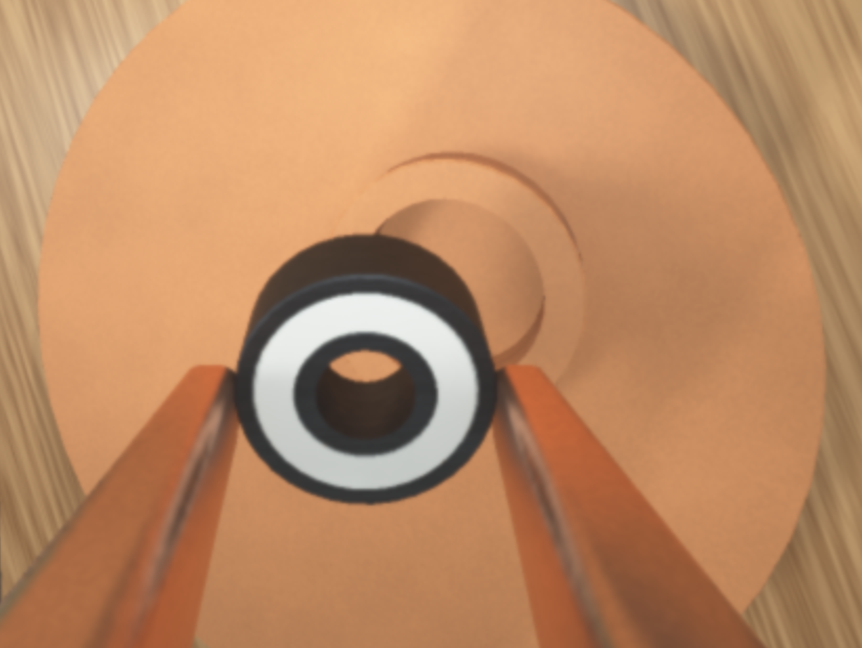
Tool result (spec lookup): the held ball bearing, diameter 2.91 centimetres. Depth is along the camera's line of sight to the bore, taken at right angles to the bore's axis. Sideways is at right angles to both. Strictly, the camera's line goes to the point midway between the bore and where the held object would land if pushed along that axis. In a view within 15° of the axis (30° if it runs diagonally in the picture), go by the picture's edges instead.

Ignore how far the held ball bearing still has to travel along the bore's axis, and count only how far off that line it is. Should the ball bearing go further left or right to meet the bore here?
right
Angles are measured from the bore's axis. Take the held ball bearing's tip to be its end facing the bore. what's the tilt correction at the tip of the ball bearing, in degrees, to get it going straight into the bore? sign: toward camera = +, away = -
-5°
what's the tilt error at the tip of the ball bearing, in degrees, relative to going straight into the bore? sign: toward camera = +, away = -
+5°
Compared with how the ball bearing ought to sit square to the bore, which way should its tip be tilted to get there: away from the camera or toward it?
Away from the camera
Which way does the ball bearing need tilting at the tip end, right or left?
Right
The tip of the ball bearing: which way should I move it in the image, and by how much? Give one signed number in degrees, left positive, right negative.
-18°
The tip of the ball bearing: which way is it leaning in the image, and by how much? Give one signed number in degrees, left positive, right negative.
18°
